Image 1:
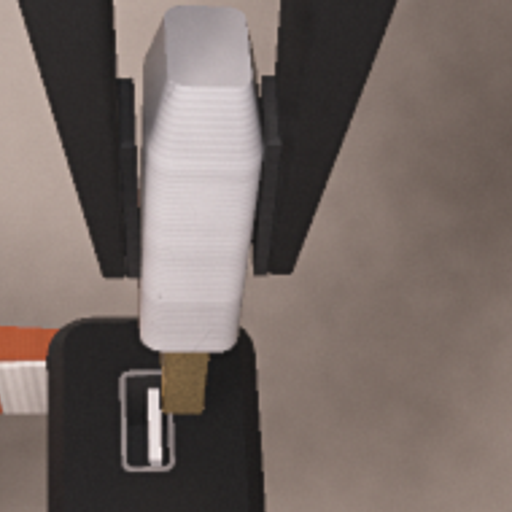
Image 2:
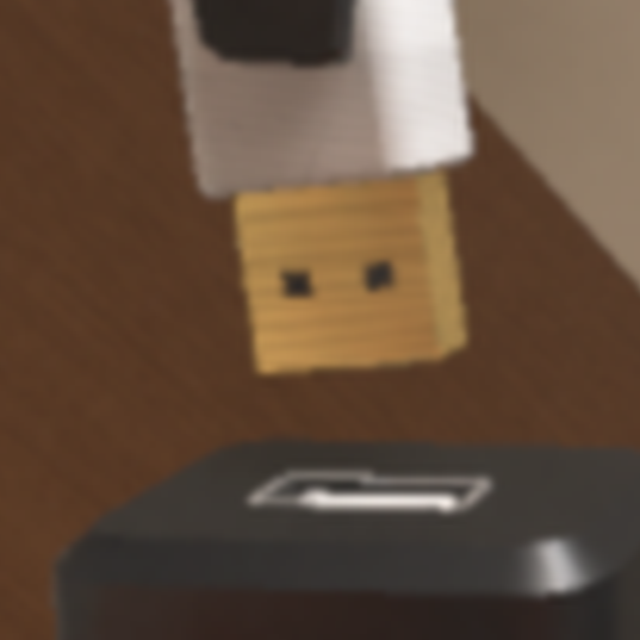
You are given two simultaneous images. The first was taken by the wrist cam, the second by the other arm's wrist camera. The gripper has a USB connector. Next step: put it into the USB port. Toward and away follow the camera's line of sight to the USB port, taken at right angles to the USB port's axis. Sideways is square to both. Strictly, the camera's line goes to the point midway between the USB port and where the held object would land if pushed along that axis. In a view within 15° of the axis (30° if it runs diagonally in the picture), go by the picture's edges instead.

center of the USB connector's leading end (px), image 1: (180, 372)
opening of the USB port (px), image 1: (147, 420)
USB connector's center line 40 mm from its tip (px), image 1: (204, 80)
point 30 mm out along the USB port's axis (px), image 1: (143, 266)
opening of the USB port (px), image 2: (372, 492)
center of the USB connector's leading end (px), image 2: (364, 361)
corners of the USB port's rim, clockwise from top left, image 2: (256, 501), (290, 478), (484, 483), (456, 506)
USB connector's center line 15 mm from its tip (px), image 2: (332, 132)
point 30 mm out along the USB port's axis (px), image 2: (356, 20)
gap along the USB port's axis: 7.5 mm
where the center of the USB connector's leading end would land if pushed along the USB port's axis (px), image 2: (368, 473)
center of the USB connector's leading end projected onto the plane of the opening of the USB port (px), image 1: (179, 406)
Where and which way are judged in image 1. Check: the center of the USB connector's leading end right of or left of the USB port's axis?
right
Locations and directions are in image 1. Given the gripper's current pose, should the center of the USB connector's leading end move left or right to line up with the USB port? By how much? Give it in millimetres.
left, 3.9 mm
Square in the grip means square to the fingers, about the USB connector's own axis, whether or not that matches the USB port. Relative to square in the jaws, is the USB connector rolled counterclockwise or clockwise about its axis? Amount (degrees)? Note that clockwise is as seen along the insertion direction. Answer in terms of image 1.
0°
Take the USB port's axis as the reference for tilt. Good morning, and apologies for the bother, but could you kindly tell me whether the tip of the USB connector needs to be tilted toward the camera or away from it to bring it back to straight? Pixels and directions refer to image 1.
Away
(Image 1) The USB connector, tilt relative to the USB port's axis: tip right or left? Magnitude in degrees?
left, 2°
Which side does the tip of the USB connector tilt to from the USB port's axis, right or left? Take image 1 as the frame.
left
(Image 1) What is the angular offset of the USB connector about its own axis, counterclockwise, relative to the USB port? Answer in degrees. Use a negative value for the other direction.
0
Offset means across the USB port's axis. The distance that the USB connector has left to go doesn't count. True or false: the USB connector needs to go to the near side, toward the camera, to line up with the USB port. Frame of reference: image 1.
True
